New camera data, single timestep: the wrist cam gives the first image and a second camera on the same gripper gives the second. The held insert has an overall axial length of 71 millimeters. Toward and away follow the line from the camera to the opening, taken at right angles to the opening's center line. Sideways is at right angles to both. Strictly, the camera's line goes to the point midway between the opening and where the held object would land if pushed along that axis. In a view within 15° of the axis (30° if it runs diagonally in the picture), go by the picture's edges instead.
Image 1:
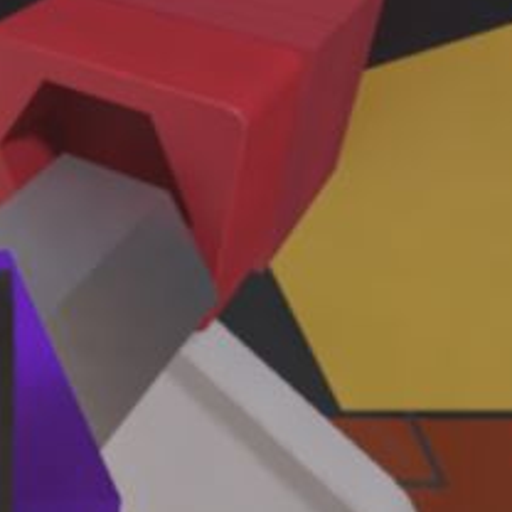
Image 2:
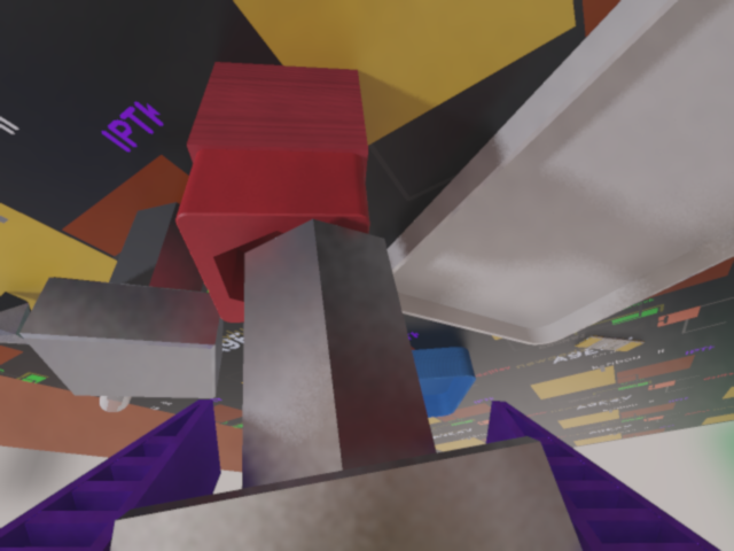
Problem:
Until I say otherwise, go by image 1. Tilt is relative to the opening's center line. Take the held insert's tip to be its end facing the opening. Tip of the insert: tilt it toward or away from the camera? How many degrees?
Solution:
Away, 6°

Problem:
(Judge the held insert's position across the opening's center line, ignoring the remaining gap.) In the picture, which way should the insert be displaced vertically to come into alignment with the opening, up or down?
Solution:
Up

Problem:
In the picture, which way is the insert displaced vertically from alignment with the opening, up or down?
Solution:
Down

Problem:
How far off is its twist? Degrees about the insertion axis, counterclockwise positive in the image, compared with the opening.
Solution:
+3

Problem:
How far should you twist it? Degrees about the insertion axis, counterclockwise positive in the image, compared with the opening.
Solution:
-3
